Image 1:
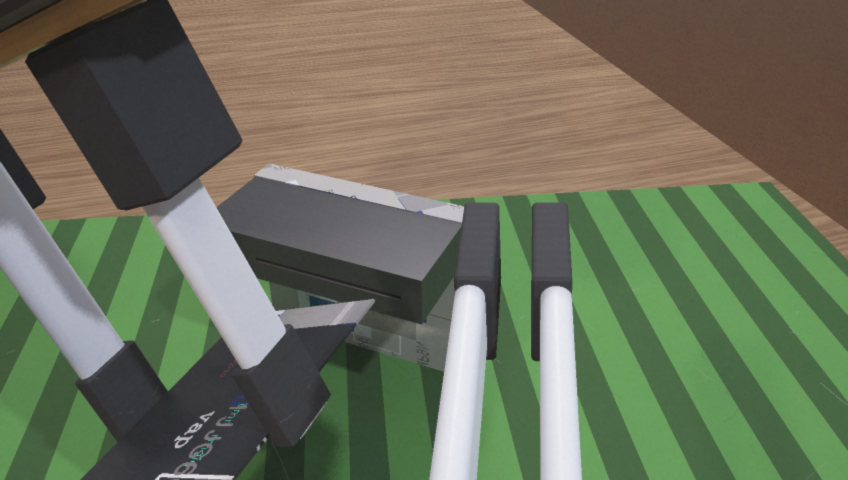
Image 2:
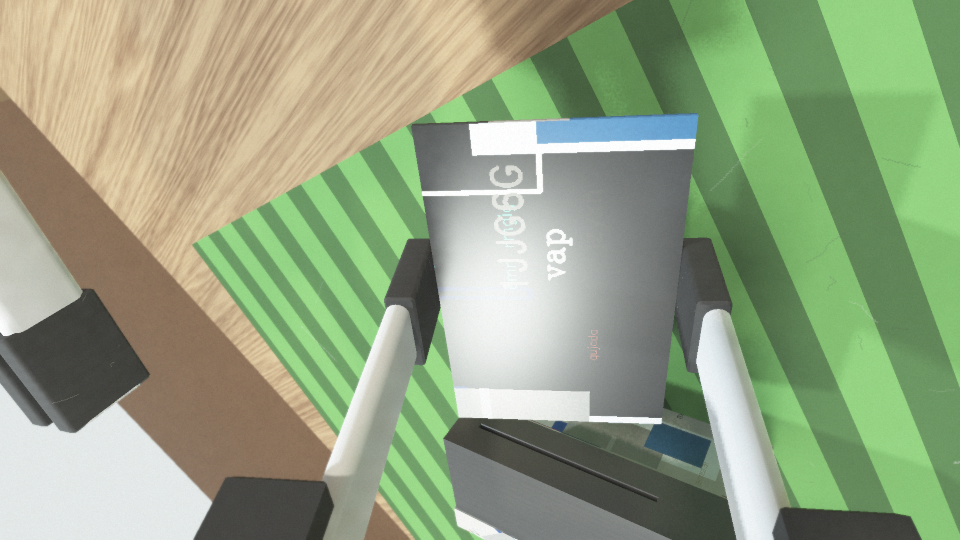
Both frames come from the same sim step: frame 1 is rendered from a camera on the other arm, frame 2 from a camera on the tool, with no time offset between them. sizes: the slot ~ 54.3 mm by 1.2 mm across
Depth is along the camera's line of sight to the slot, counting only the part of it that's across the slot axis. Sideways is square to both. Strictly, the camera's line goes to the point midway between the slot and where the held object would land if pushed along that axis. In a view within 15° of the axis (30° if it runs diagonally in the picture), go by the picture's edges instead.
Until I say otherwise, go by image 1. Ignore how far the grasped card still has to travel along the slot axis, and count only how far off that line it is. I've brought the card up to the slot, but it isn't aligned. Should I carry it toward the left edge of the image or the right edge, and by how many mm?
The left edge, 1.8 mm
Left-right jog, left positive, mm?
1.8 mm
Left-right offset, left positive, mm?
-1.8 mm
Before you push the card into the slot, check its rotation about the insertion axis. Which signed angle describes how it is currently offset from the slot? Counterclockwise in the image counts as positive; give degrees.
+24°
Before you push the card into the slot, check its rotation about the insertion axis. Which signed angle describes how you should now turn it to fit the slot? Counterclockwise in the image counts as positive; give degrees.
-24°
